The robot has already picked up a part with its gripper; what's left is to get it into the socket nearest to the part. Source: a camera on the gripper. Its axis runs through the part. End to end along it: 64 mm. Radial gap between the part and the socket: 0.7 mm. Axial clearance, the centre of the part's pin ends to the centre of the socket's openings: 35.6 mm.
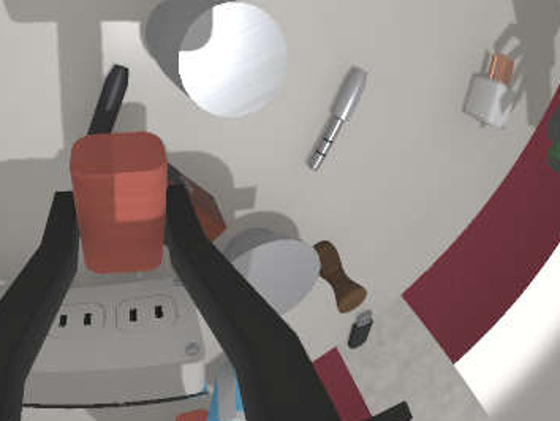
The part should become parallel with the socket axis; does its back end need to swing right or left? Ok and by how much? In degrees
5° left
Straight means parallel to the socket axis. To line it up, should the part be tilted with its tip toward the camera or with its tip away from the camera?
Tilt it 11° with its tip toward the camera.
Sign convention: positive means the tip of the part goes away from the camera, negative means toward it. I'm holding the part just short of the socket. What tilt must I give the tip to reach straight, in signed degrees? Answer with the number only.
-11
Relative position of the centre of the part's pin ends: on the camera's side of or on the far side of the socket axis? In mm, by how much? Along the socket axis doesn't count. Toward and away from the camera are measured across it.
5.8 mm to the camera's side
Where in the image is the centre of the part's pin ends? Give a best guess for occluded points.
[124, 273]
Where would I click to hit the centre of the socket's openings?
[146, 313]
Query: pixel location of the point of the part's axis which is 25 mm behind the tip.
[122, 235]
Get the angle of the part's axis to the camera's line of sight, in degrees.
37
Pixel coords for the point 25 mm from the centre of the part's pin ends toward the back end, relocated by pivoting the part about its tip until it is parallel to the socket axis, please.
[115, 228]
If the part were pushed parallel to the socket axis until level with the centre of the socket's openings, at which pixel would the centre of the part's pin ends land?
[135, 324]
